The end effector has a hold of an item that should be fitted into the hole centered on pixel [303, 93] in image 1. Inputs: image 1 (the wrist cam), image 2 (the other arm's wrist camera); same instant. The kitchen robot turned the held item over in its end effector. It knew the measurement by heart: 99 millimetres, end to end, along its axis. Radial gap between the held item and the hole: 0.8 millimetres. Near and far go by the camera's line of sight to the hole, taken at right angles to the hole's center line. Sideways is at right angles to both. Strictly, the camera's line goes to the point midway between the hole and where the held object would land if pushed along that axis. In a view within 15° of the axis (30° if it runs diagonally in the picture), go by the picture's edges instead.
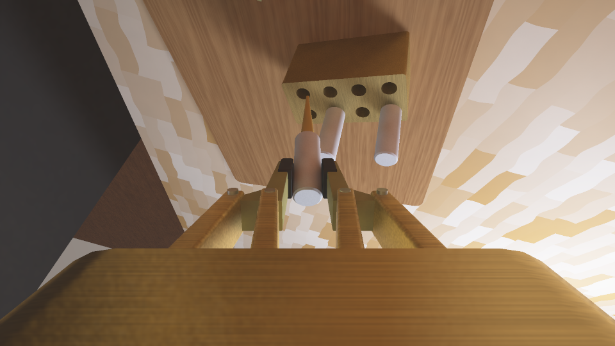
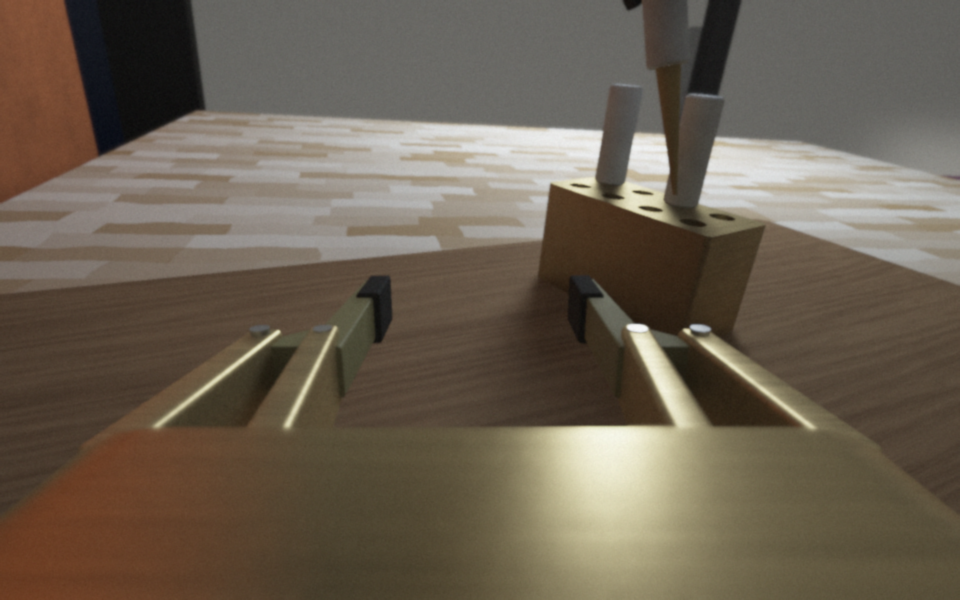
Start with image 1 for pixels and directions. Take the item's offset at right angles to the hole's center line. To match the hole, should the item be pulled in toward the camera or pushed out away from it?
Pushed out

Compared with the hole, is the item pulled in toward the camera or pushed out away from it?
Pulled in

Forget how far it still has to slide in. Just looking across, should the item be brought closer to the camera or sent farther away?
farther away

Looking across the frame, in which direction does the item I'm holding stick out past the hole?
To the right.

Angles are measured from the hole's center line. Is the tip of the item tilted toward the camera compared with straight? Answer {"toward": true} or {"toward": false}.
{"toward": false}

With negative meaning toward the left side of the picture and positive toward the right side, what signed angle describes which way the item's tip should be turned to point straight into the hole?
+10°
